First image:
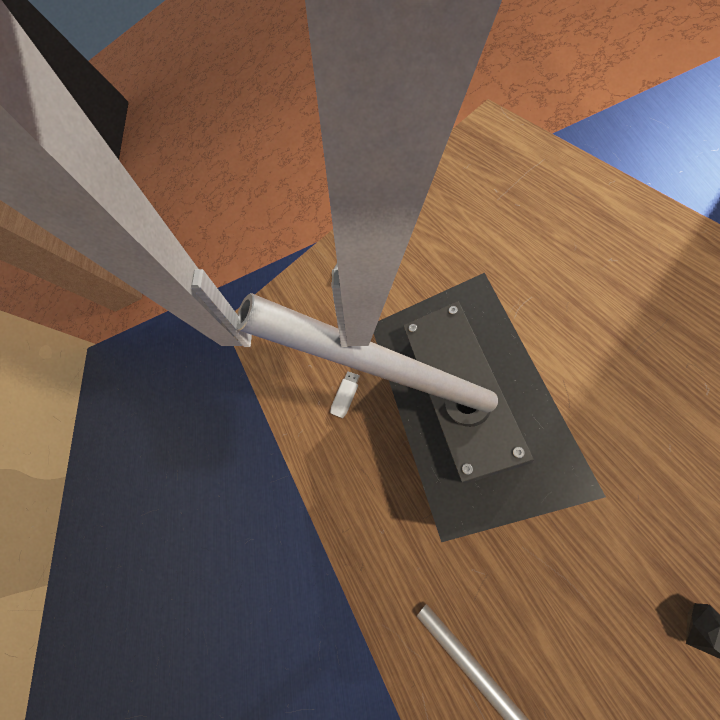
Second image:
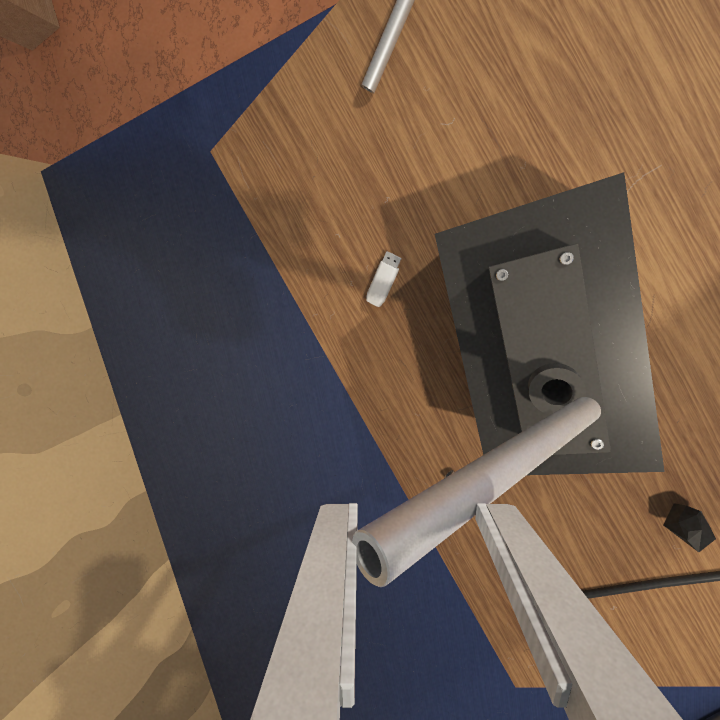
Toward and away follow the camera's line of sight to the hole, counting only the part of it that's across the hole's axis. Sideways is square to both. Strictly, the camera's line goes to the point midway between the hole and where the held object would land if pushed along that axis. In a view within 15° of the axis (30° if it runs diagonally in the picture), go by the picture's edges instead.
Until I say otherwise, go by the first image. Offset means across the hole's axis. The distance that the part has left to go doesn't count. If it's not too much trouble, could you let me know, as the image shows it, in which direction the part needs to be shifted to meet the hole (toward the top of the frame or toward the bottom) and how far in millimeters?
Toward the top of the frame, 3 mm

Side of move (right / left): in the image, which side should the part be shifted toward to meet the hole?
Left

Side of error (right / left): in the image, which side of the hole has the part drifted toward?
Right

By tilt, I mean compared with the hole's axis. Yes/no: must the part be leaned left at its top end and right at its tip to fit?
no

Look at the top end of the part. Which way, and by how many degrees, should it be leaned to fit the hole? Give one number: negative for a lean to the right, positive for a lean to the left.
-26.5°

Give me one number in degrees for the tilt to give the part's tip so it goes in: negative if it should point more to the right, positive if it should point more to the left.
+26.5°
